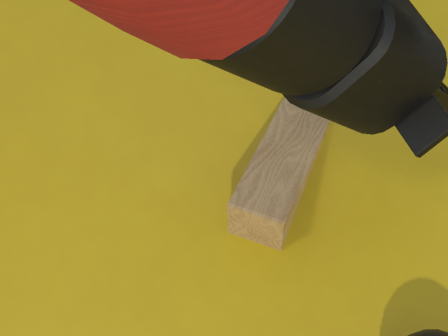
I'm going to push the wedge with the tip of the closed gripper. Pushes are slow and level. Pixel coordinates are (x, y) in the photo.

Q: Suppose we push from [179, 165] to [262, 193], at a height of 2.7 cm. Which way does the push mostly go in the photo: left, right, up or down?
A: right

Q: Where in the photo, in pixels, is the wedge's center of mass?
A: [276, 179]

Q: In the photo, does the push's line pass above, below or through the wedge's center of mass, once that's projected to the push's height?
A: Below it

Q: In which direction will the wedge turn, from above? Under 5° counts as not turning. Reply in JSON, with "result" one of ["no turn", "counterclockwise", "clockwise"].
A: {"result": "counterclockwise"}
